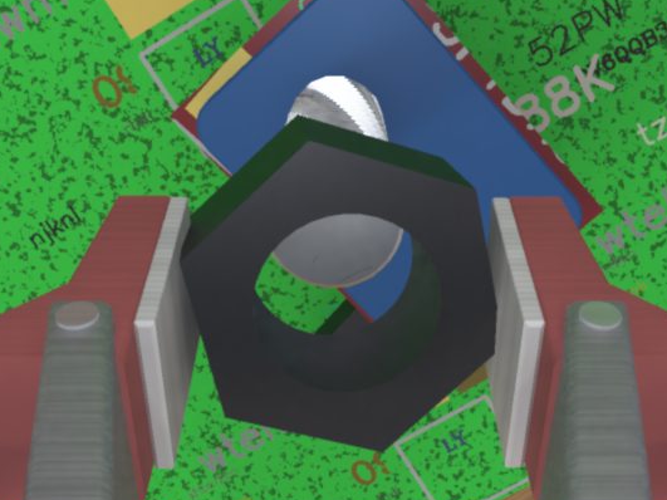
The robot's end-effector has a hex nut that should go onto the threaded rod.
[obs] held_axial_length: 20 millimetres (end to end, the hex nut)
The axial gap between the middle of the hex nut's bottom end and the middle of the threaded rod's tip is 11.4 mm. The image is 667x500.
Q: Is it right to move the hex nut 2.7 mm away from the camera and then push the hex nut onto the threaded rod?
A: Not yet. That move goes the wrong way. Swing the hex nut's rear end 7 degrees left, pivoting on its leading end. Move the hex nut 2.7 mm towards the camera. Then slide it straight on.
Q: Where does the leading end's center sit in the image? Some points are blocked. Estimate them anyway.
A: x=331, y=258
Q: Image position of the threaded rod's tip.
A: x=332, y=221
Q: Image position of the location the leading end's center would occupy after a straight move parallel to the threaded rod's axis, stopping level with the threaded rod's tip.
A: x=332, y=237
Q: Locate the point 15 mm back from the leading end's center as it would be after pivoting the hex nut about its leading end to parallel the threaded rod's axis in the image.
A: x=330, y=292
